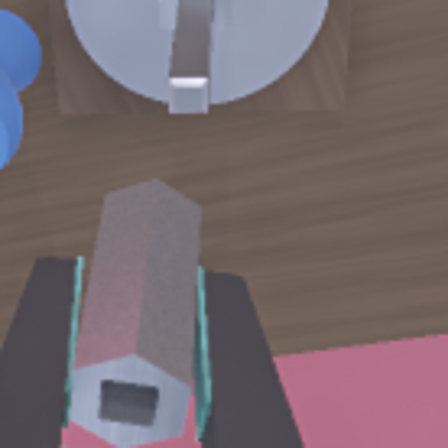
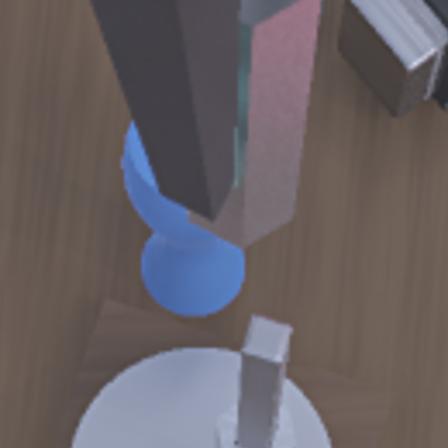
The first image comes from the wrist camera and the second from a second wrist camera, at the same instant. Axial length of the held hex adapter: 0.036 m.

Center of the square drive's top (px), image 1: (188, 98)
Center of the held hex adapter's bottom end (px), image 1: (149, 222)
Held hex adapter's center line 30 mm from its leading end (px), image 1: (132, 365)
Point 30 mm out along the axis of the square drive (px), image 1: (178, 204)
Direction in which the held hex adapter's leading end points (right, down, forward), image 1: [0.15, -0.59, 0.79]
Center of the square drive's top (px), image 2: (267, 335)
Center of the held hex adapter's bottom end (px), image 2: (238, 191)
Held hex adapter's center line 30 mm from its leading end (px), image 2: (246, 3)
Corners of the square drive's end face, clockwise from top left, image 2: (256, 314), (288, 325), (278, 356), (245, 345)
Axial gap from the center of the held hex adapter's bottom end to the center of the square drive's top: 25 mm
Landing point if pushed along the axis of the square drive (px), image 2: (234, 294)
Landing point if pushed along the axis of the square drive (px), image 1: (161, 136)
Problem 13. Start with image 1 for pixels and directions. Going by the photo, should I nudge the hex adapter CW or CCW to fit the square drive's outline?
Nudge it 9° CCW.
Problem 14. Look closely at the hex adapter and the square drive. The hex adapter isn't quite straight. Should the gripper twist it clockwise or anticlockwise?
anticlockwise
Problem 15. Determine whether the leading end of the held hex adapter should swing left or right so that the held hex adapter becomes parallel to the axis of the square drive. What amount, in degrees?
0°
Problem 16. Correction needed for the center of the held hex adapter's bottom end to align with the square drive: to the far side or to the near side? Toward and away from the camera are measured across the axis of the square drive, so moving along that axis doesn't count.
Near side
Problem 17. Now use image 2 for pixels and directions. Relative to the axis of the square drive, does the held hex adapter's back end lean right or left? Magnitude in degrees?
0°
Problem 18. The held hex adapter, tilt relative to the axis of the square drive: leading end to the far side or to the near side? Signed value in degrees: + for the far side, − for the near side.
0
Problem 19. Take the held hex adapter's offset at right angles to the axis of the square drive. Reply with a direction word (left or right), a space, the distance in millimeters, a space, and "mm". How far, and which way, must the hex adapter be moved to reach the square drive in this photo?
right 5 mm
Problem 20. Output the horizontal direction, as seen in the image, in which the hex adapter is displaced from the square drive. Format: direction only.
left
